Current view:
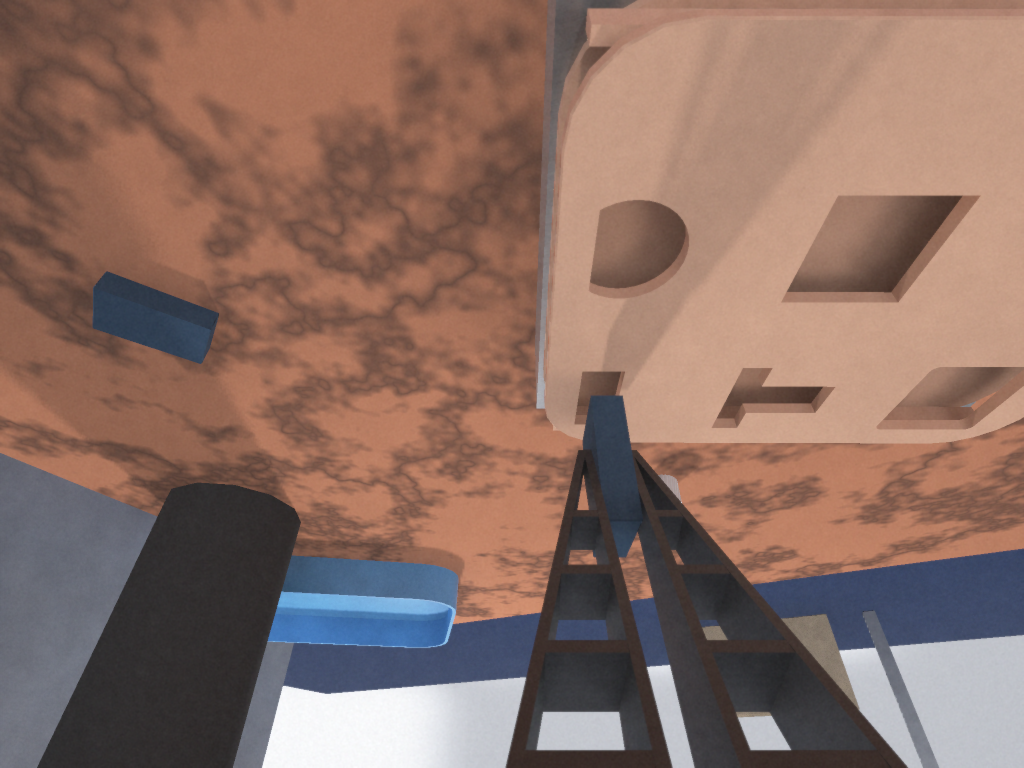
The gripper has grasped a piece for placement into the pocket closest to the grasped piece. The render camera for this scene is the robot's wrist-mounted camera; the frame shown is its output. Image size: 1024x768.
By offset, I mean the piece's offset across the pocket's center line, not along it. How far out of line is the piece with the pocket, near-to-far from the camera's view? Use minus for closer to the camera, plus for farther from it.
-1.1 mm
